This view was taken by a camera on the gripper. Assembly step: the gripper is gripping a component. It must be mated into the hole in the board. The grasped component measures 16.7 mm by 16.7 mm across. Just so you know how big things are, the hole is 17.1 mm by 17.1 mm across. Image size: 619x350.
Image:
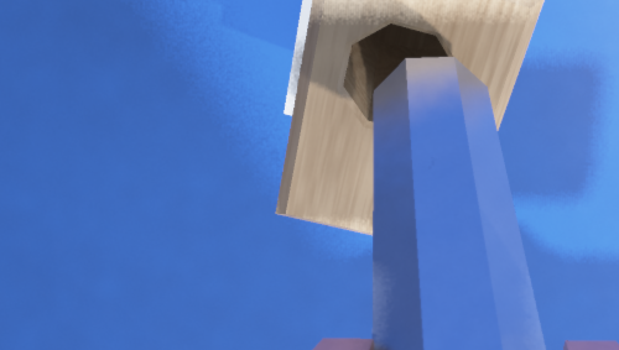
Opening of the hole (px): x=400, y=82
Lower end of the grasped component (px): x=431, y=110
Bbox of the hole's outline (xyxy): [343, 27, 456, 131]
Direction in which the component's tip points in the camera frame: [-0.08, -0.65, 0.76]
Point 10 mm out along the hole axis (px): x=396, y=112
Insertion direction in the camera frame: [0.00, -0.65, 0.76]
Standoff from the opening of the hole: 9.1 mm
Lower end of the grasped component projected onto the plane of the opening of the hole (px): x=432, y=82
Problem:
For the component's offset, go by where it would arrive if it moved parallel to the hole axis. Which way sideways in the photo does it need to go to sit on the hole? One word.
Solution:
left
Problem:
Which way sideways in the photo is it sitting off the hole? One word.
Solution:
right
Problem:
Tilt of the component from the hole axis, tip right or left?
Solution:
Left
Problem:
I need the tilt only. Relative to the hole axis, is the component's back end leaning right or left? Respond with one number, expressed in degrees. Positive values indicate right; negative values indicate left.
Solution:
4.2
